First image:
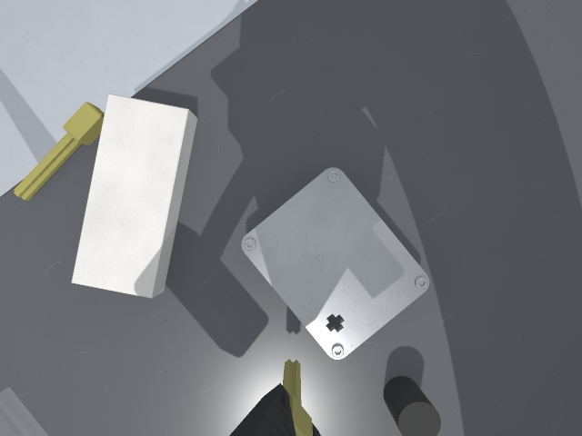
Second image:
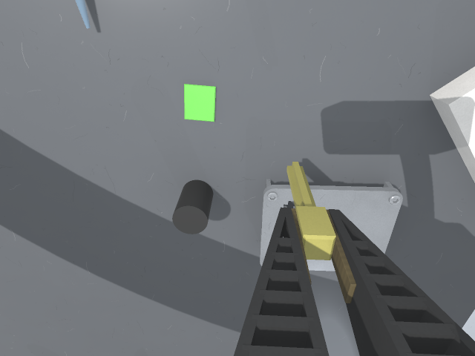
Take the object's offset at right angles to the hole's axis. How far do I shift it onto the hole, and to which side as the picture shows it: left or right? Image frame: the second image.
7.1 mm to the left

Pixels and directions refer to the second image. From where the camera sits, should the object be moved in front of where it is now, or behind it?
behind

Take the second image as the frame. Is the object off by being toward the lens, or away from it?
Toward the lens, 31.1 mm.

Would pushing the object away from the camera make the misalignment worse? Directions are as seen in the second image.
No
